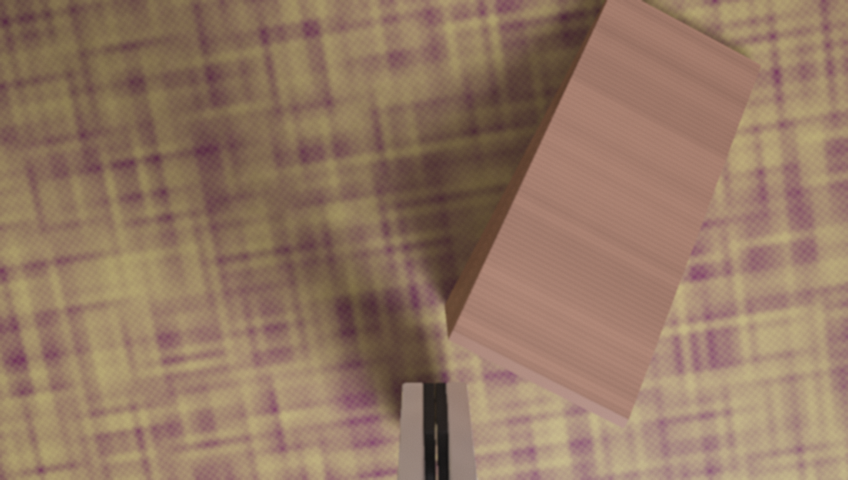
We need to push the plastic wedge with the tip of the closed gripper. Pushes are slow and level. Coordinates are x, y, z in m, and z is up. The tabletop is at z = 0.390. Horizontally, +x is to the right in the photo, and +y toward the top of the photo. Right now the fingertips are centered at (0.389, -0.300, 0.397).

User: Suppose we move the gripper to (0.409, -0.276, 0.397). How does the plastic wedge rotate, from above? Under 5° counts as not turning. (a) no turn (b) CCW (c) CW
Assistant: a
